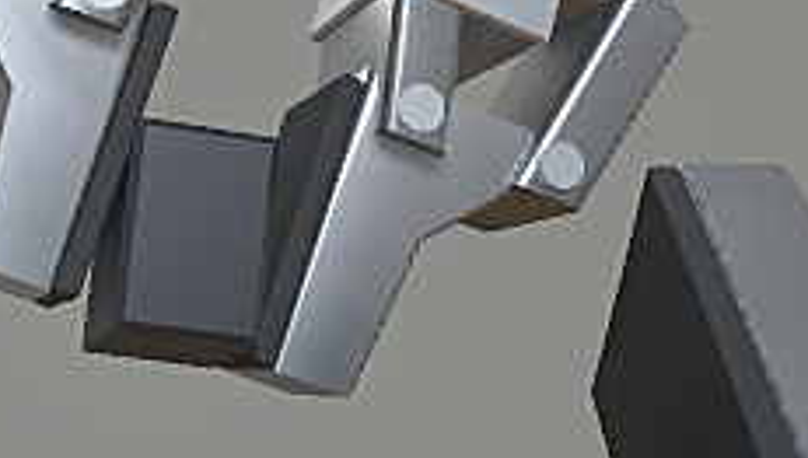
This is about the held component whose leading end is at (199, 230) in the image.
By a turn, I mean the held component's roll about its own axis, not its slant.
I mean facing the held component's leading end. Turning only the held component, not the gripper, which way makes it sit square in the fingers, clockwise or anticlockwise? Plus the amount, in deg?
clockwise, 12°

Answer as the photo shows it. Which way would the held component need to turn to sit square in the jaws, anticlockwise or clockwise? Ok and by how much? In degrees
clockwise, 12°

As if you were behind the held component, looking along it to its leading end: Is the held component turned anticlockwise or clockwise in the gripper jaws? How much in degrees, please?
clockwise, 12°
